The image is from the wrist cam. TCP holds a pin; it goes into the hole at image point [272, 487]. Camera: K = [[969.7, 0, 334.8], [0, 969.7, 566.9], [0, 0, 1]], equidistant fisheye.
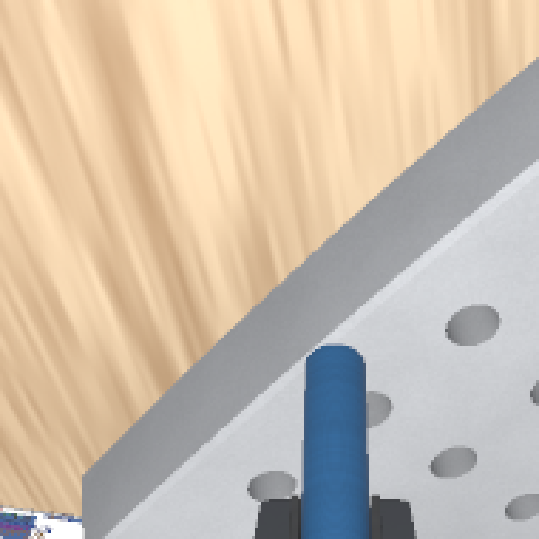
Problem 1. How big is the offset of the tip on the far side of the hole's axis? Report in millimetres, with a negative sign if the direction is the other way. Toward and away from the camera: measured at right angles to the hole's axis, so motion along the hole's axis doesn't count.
-39.9
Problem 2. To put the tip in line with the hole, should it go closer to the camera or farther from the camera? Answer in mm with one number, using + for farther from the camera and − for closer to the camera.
39.9
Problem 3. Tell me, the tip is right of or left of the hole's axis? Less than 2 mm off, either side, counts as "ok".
right
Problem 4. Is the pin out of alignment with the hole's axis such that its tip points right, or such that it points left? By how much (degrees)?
right, 10°
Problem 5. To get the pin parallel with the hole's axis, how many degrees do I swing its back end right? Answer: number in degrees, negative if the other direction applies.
10
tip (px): [335, 366]
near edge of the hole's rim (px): [268, 471]
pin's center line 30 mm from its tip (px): [335, 529]
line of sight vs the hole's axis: 51°
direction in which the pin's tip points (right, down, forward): [0.00, -0.83, 0.56]
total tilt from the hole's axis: 10°
